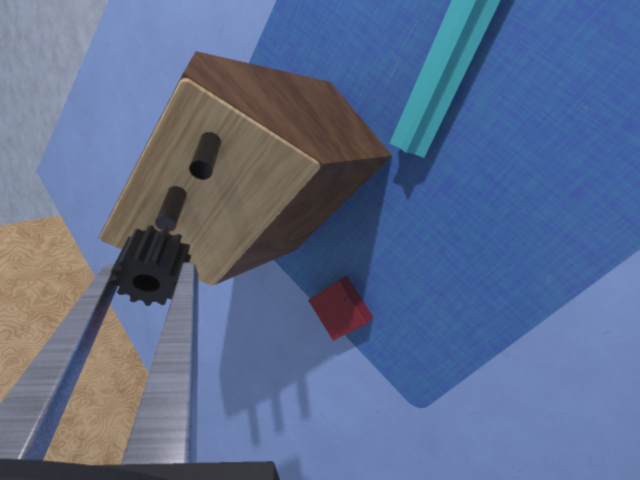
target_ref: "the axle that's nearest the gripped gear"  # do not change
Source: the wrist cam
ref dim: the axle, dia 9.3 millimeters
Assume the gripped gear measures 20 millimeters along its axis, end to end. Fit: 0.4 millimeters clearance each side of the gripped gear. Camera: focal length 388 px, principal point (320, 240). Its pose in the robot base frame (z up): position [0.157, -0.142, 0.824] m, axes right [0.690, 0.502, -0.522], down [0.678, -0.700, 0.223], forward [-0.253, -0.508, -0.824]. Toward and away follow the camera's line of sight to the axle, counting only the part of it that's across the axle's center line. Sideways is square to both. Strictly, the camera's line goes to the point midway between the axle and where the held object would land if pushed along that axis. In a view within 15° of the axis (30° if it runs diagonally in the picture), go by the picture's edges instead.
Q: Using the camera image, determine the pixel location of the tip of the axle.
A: (165, 224)
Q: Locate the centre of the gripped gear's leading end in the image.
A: (159, 249)
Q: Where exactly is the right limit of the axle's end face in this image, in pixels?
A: (175, 227)
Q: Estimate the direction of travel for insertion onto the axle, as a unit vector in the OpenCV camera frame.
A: [-0.03, -0.70, 0.72]
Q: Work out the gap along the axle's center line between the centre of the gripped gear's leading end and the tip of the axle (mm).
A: 16.3 mm
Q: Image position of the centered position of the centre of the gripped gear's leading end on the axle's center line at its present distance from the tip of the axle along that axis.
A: (155, 250)
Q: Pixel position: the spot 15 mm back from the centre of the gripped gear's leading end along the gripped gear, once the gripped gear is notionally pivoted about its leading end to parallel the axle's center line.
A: (149, 276)
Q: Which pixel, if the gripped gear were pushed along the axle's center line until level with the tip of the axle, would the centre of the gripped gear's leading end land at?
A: (169, 224)
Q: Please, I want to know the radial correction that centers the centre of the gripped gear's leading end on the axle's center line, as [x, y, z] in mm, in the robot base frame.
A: [-1.1, -0.9, 0.9]
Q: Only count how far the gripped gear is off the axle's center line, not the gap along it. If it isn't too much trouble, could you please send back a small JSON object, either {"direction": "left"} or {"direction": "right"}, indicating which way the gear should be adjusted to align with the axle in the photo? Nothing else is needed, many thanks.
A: {"direction": "left"}
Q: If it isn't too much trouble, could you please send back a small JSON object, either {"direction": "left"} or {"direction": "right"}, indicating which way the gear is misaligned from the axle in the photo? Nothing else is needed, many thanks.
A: {"direction": "right"}
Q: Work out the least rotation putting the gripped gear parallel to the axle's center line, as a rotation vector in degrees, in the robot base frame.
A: [4, 0, -4]
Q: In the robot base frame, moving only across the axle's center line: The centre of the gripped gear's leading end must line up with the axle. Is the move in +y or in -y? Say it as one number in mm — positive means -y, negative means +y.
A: +0.9
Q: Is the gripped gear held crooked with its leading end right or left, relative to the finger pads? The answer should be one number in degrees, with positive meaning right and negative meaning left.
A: -3.0
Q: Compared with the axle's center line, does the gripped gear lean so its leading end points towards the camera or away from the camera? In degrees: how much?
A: Away, 5.2°
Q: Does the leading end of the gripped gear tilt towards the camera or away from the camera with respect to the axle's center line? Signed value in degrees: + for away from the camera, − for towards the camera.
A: +5.2
